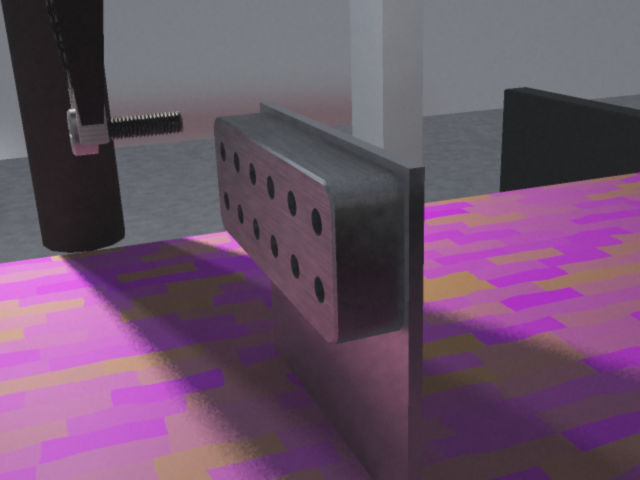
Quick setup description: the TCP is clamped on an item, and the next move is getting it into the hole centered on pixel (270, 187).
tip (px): (180, 121)
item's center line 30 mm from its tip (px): (91, 130)
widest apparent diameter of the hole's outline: 24 px
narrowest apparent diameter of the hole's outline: 7 px
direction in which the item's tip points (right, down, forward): [0.93, -0.15, 0.34]
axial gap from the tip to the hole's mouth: 31.2 mm
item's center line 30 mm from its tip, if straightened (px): (91, 130)
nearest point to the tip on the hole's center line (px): (188, 199)
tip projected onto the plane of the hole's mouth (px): (266, 113)
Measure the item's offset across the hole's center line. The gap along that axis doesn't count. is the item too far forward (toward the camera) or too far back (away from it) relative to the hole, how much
too far forward, 6.6 mm
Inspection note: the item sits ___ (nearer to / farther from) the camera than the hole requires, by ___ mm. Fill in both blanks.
Nearer to, 6.6 mm
